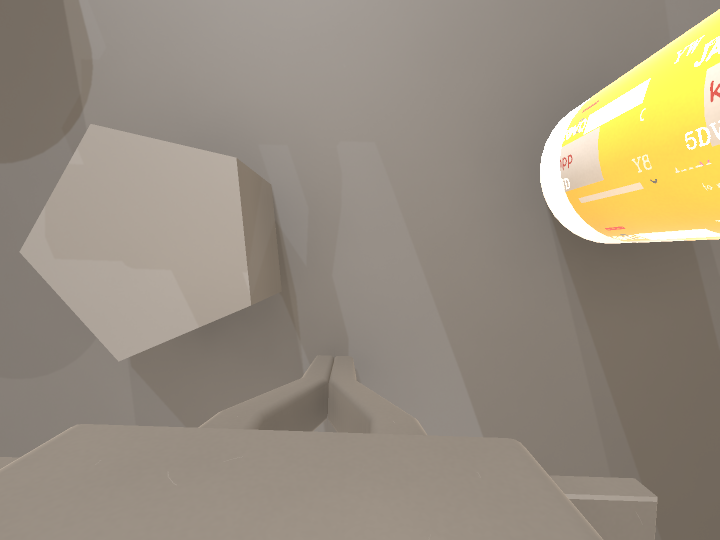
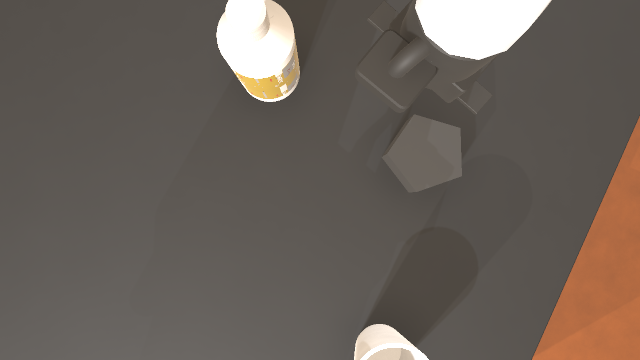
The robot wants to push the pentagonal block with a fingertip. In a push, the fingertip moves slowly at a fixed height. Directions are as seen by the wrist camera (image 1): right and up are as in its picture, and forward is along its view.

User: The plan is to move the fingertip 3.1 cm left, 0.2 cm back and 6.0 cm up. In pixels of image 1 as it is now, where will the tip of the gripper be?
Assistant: (257, 229)

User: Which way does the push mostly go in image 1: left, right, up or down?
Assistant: up

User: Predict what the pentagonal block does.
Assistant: It slides, and turns counterclockwise by about 35° (seen from above).
